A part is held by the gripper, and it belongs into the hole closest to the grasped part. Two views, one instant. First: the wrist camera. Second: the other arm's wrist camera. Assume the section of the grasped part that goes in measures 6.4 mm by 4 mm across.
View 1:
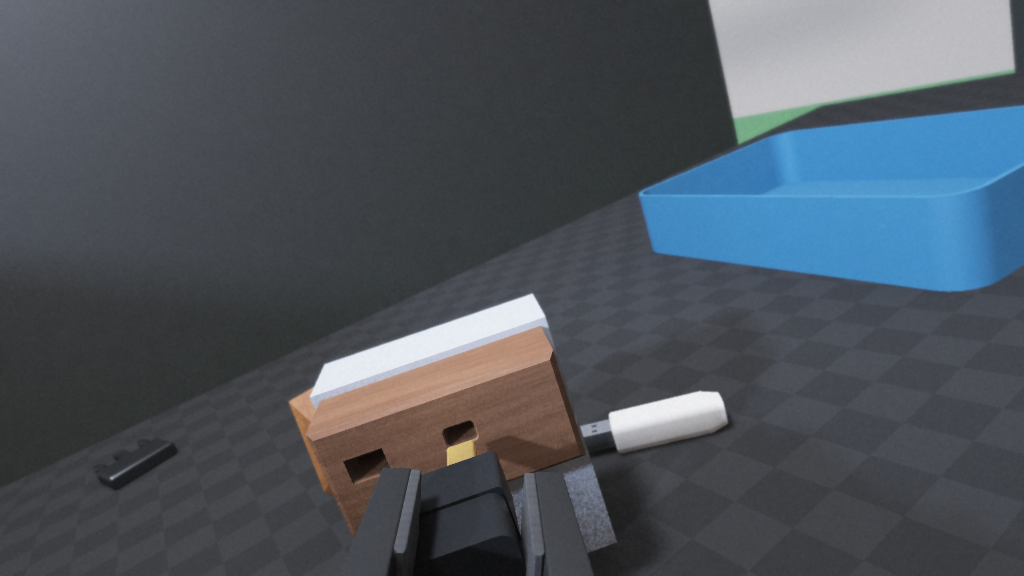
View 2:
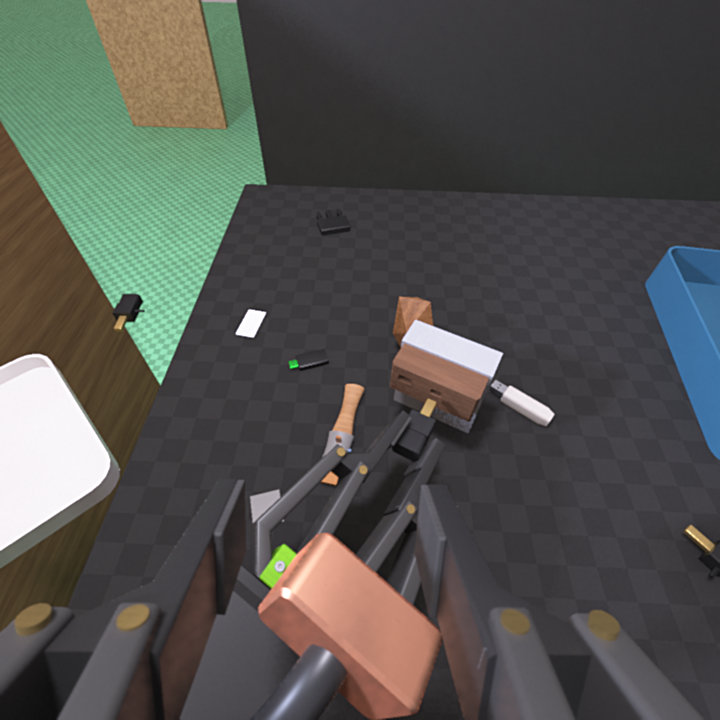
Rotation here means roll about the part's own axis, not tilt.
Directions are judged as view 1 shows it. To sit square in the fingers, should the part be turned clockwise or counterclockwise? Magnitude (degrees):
clockwise, 21 deg

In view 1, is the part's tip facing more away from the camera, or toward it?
away

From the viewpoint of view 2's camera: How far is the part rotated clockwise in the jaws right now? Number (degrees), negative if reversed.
-21

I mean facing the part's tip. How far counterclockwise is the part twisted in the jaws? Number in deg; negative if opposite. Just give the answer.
-21

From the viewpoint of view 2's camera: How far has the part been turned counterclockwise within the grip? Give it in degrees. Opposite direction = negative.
21
